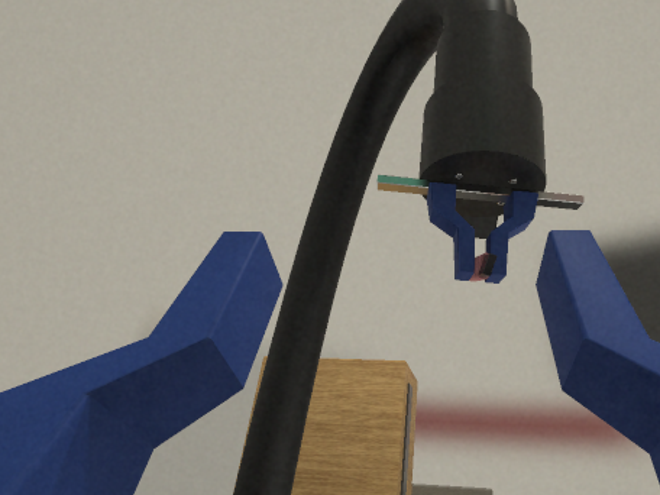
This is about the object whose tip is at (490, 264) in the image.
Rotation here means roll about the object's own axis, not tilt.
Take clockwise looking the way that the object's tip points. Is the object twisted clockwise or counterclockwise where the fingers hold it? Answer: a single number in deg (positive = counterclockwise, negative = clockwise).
16
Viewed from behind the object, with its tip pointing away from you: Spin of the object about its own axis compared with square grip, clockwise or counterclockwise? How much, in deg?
counterclockwise, 16 degrees
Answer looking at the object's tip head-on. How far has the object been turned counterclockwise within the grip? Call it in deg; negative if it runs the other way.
-16
